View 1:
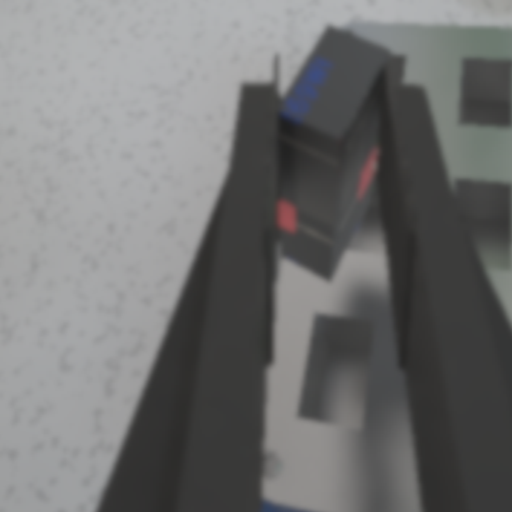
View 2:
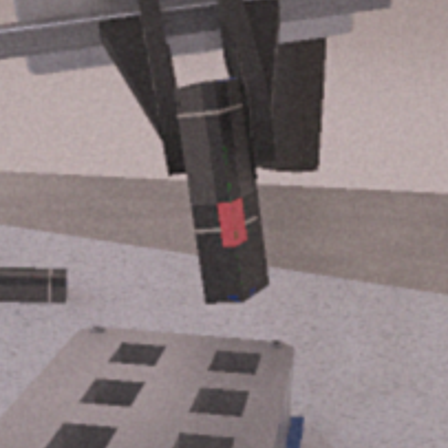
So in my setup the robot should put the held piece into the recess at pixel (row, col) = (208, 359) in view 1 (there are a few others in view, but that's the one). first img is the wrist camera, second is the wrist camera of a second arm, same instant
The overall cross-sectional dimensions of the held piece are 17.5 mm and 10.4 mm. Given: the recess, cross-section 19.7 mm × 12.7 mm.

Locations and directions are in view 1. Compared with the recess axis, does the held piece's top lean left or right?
right

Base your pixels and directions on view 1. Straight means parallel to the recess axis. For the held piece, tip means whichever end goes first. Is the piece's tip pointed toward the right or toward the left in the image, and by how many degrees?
Toward the left, 10°

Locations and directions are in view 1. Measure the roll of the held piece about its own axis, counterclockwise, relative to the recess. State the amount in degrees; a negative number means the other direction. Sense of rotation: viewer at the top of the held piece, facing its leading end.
-17

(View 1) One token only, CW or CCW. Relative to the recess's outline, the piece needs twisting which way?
CCW

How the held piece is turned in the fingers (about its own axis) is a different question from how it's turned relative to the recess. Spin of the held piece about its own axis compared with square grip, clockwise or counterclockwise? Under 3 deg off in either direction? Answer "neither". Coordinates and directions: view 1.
clockwise

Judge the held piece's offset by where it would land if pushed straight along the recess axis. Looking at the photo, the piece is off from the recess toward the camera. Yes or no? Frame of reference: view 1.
Yes

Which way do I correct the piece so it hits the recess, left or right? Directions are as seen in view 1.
right

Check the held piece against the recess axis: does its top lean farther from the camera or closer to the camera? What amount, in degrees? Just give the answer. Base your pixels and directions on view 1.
5 deg closer

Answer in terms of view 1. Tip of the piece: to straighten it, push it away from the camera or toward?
Toward
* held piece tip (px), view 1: (325, 229)
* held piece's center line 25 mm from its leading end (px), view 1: (329, 168)
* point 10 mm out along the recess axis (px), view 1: (353, 187)
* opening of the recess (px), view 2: (220, 401)
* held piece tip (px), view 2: (238, 294)
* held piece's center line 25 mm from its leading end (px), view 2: (224, 196)
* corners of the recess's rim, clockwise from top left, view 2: (199, 386), (250, 391), (241, 417), (188, 412)
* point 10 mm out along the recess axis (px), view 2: (222, 362)
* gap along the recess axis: 23.0 mm
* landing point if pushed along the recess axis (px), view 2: (233, 382)
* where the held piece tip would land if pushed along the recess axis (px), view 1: (343, 278)

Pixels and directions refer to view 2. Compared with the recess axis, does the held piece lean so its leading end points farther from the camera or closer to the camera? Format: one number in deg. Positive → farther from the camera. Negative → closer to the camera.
-1
